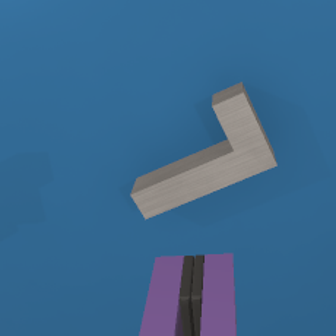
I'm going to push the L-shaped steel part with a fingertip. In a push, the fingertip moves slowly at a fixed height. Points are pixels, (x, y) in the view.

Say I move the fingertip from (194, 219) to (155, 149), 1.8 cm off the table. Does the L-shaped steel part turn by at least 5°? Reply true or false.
true
